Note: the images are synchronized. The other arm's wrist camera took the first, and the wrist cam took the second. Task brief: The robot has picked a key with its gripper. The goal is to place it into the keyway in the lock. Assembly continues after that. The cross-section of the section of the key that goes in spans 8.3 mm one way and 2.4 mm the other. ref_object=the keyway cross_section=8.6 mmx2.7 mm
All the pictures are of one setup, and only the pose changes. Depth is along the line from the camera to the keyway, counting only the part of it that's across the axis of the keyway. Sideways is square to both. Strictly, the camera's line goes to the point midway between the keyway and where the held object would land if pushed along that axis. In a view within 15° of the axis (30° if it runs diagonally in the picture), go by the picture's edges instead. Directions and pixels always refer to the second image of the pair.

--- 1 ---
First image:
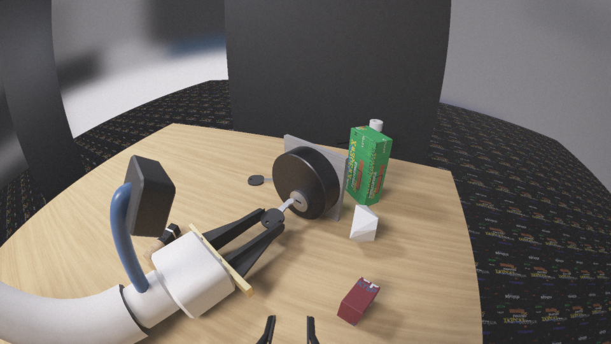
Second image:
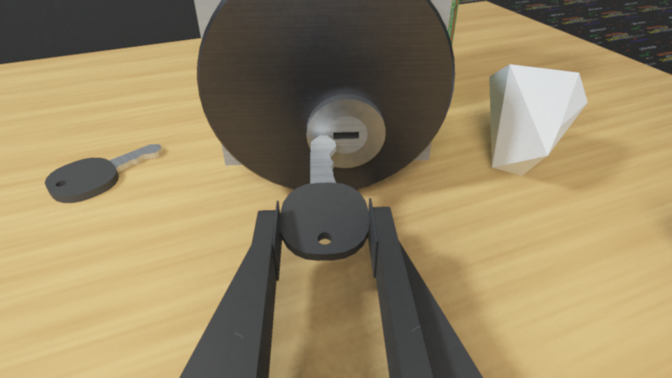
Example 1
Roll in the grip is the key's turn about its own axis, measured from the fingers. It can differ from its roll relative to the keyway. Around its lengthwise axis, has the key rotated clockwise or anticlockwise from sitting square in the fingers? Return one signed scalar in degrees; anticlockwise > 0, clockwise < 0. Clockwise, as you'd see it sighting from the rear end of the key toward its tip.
0
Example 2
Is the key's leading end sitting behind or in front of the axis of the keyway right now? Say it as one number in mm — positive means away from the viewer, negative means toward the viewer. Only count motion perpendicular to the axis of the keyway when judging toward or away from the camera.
0.2
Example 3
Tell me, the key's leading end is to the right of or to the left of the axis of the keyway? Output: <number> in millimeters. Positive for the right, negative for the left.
-7.7
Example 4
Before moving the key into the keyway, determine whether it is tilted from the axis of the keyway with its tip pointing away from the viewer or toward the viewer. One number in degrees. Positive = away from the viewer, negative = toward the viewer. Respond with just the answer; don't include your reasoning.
-12
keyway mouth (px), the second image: [346, 135]
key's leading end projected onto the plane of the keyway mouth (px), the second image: [323, 137]

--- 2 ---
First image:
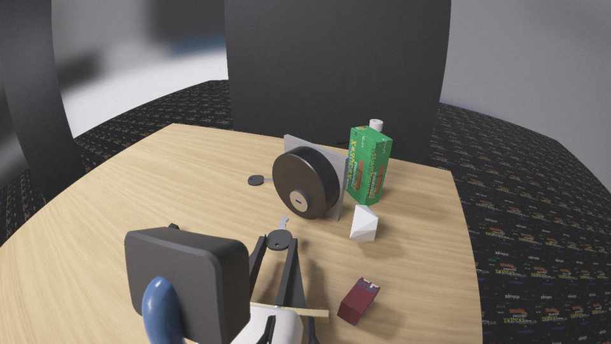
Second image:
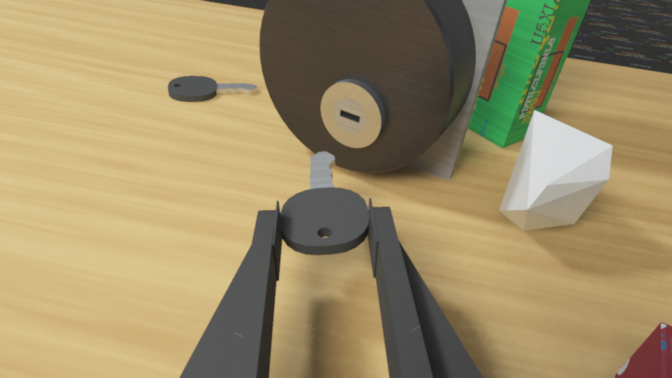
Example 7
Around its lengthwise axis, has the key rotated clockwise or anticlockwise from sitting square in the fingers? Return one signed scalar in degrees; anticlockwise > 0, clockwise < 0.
2
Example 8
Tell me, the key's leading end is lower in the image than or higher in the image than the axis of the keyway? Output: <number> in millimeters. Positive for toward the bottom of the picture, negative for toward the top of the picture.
5.1
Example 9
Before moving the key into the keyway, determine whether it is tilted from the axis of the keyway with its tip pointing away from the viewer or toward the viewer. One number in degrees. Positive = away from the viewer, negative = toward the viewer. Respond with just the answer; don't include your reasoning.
23
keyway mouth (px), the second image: [349, 116]
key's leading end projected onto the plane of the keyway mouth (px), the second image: [356, 128]

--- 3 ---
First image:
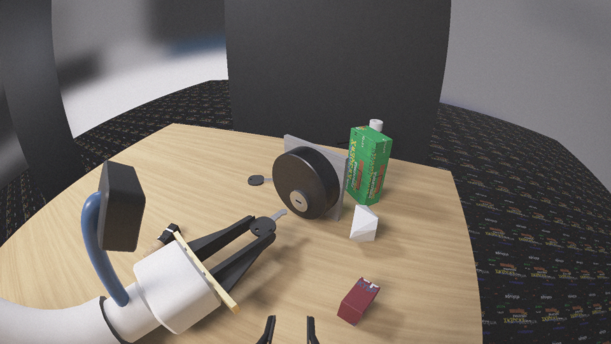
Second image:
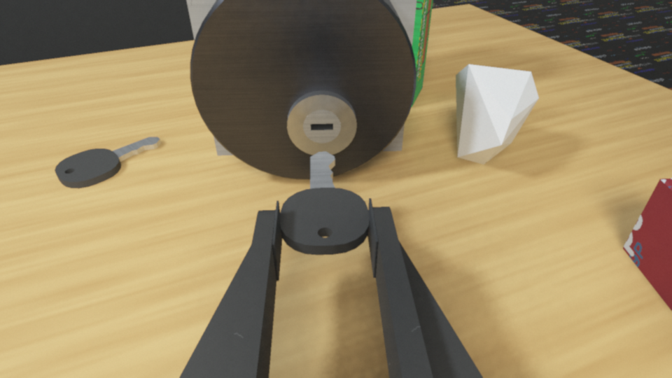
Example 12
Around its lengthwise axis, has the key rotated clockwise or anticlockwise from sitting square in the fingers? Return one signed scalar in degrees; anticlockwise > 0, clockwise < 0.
0
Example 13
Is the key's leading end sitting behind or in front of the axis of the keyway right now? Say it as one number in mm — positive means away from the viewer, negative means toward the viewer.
0.0
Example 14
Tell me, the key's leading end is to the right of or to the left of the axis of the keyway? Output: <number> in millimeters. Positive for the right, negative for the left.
0.0
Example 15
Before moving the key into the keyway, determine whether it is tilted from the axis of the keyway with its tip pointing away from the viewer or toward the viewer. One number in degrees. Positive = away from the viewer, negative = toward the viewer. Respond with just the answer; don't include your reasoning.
0
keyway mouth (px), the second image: [322, 126]
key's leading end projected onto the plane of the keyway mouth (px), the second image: [322, 126]

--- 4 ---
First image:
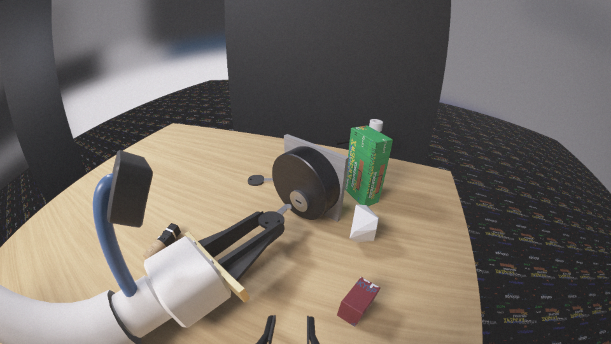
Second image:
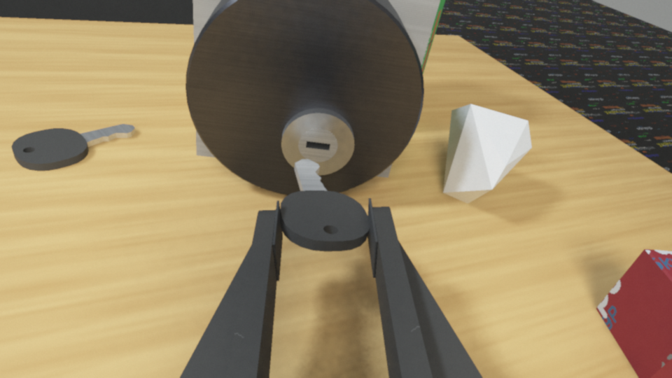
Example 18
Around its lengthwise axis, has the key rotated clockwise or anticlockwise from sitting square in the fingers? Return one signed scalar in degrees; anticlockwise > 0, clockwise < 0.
-10
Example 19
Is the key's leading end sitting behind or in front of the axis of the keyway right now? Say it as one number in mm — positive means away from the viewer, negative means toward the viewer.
1.1
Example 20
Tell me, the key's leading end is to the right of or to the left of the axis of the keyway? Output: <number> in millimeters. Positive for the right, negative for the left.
-4.5
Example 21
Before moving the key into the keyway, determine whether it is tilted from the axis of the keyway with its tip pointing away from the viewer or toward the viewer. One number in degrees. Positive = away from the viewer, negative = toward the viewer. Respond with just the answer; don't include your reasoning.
5
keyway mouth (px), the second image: [318, 145]
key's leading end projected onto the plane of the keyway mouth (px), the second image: [305, 148]
